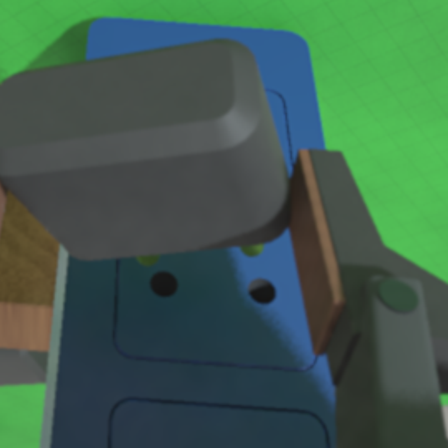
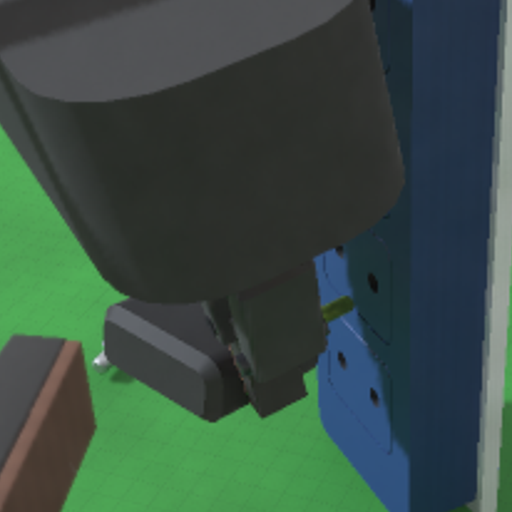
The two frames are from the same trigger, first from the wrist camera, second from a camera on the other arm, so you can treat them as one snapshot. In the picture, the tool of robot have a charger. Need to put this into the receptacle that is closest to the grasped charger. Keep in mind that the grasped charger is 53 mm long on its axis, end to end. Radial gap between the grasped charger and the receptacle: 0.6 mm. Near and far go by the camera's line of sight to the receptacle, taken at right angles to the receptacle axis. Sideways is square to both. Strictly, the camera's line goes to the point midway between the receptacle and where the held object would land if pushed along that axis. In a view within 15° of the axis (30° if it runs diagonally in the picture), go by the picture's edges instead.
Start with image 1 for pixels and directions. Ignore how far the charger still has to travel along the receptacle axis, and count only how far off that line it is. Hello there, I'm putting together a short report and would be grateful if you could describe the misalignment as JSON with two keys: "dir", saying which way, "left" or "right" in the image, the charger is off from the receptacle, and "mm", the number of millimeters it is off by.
{"dir": "left", "mm": 4.3}
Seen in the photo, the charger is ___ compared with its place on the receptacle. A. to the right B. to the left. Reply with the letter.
B
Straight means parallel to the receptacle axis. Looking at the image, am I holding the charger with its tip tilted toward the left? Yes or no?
No
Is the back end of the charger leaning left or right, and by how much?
Left, 18°
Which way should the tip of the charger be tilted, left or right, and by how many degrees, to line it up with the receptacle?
Left, 18 degrees
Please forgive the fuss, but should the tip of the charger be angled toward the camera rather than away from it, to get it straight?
Yes
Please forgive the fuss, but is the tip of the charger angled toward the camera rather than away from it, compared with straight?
No
